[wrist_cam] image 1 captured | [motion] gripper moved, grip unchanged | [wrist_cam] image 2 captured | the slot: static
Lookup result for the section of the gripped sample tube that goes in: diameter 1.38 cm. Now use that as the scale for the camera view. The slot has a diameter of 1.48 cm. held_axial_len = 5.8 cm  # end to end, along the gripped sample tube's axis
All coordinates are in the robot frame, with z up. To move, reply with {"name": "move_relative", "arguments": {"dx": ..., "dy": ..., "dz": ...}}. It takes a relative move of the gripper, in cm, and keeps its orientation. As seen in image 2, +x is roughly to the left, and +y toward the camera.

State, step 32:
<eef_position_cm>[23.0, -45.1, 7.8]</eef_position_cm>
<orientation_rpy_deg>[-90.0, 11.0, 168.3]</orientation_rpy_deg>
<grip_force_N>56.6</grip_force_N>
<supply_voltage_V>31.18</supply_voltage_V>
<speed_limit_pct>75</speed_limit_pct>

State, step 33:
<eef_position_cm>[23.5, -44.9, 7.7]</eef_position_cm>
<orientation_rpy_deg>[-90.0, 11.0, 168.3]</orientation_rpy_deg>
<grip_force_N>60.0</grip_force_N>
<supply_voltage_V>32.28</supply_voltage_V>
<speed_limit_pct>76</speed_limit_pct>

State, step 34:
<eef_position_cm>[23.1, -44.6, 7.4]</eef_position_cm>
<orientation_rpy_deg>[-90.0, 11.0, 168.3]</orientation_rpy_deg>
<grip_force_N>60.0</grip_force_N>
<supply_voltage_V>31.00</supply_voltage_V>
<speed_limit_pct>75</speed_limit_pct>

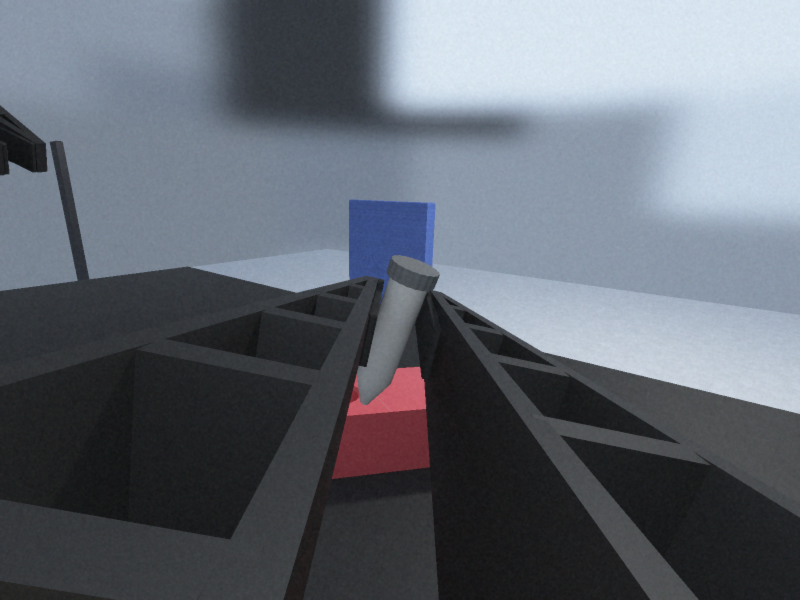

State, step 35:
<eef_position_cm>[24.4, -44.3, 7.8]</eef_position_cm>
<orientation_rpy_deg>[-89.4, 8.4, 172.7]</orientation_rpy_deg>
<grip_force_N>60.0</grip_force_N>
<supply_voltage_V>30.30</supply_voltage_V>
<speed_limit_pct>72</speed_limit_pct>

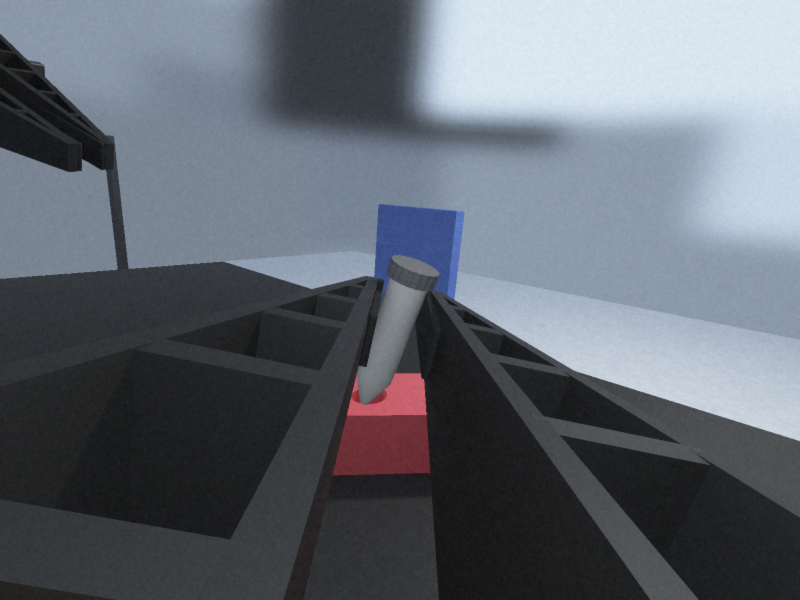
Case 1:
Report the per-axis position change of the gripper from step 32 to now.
[1.4, 0.8, 0.0]
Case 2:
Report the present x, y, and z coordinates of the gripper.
[24.4, -44.3, 7.8]
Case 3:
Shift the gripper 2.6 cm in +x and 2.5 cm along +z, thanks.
{"name": "move_relative", "arguments": {"dx": 2.6, "dy": 0.0, "dz": 2.5}}
